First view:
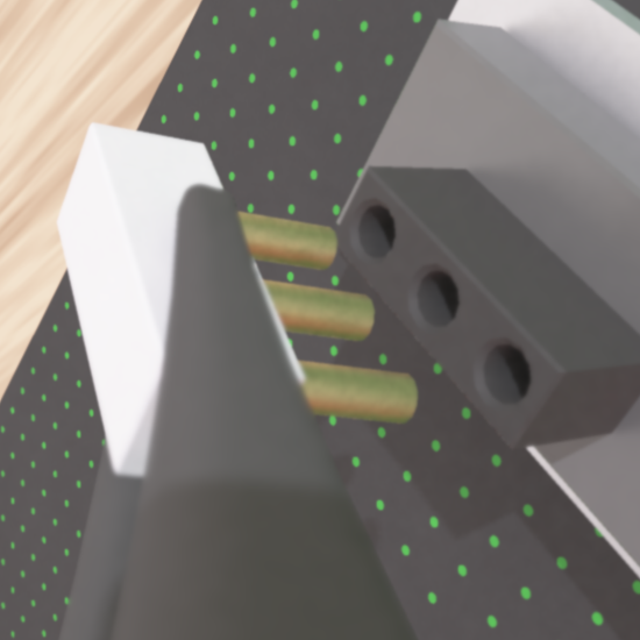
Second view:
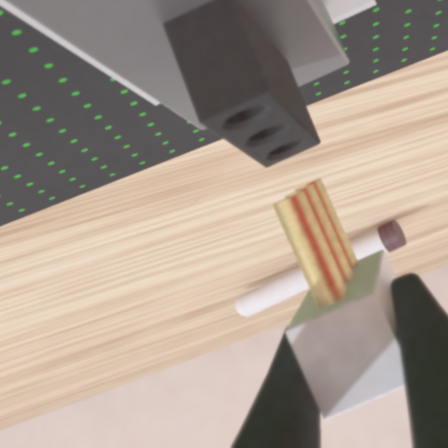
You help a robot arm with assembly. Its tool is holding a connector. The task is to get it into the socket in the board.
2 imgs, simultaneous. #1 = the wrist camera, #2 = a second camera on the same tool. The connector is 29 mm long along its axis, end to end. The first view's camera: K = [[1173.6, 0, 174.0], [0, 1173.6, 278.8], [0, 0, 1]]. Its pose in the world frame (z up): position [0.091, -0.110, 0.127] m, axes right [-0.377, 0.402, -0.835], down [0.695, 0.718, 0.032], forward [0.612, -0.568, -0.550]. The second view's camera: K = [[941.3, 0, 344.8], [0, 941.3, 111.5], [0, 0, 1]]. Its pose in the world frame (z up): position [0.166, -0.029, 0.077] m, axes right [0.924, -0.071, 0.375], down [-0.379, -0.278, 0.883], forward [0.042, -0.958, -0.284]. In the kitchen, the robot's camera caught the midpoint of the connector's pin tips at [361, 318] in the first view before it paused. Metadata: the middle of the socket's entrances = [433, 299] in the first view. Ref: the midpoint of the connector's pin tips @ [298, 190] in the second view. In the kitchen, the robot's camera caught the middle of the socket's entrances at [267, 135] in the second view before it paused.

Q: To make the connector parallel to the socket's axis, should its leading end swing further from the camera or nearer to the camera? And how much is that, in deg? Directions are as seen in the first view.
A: further, 11 degrees
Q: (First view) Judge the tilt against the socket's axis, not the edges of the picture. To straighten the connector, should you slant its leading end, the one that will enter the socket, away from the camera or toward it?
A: away
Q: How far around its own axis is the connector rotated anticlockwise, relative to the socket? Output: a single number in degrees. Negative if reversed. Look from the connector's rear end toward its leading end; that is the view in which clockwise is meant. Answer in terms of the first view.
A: 0
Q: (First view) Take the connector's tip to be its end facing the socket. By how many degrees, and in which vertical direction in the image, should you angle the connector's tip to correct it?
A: 10° up
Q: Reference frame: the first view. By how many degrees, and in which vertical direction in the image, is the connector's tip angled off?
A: 10° down
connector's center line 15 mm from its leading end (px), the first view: [230, 299]
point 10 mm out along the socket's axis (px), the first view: [364, 302]
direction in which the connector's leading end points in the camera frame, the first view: [0.92, 0.13, 0.37]
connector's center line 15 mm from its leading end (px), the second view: [338, 281]
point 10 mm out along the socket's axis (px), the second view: [291, 194]
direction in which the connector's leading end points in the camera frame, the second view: [-0.41, -0.91, 0.03]
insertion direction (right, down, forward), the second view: [-0.38, -0.88, 0.28]
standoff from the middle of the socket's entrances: 10.1 mm
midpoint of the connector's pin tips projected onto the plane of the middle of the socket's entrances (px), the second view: [274, 131]
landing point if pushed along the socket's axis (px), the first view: [431, 313]
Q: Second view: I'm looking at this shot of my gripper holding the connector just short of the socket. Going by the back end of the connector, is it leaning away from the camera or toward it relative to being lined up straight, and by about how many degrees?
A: Away from the camera, 15°
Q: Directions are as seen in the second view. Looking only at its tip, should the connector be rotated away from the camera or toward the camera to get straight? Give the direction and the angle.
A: Away from the camera, 15°
